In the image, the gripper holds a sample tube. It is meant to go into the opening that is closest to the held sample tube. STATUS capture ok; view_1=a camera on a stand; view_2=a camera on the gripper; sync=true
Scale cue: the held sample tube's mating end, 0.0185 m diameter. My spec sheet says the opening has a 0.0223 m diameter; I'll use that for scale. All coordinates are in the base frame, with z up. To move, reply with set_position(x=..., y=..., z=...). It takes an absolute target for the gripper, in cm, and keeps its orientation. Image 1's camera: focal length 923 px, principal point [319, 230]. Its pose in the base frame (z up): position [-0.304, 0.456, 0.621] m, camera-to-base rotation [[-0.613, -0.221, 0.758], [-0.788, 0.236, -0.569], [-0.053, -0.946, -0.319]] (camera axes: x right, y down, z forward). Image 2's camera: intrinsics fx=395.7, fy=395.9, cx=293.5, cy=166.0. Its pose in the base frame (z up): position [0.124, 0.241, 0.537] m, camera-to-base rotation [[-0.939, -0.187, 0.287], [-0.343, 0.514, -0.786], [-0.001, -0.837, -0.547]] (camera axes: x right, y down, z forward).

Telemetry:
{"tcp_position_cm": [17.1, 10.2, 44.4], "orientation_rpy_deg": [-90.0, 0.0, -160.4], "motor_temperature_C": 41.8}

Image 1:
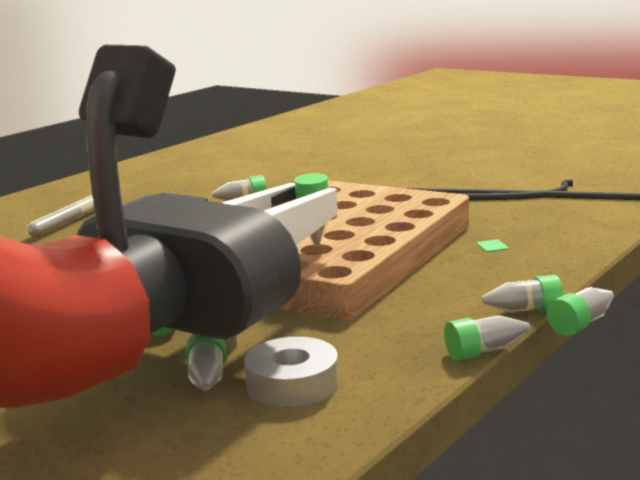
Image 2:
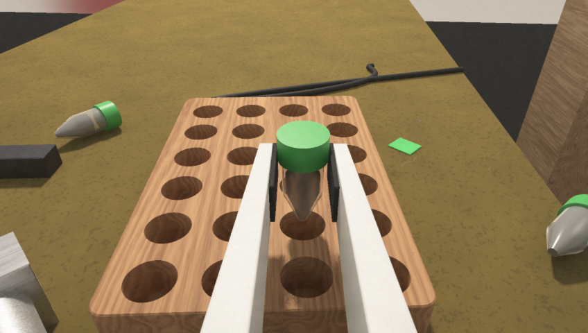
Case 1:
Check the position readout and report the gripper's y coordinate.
10.2 cm
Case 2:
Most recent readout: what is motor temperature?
41.8 C
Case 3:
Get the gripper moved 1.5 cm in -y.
set_position(x=17.1, y=8.7, z=44.4)
